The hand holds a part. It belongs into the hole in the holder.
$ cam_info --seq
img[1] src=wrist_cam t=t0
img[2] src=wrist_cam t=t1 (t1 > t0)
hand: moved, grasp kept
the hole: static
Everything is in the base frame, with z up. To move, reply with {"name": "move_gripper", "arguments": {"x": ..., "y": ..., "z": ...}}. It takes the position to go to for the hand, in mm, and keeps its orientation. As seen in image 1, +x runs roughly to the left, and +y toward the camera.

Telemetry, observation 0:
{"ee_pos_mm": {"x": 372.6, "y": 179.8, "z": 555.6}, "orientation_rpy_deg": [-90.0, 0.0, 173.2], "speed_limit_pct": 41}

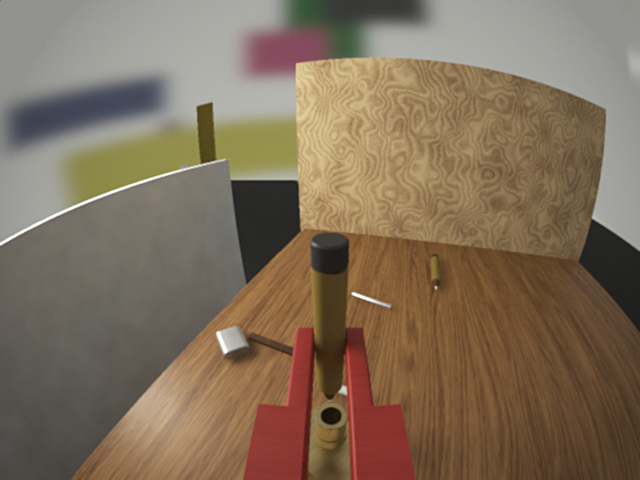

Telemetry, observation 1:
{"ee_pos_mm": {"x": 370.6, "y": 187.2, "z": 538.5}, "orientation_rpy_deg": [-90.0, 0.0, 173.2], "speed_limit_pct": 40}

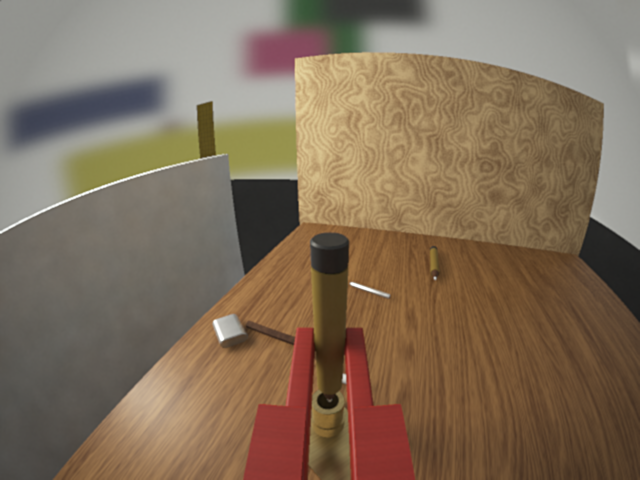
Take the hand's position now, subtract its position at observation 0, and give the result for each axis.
{"x": -2.0, "y": 7.4, "z": -17.1}
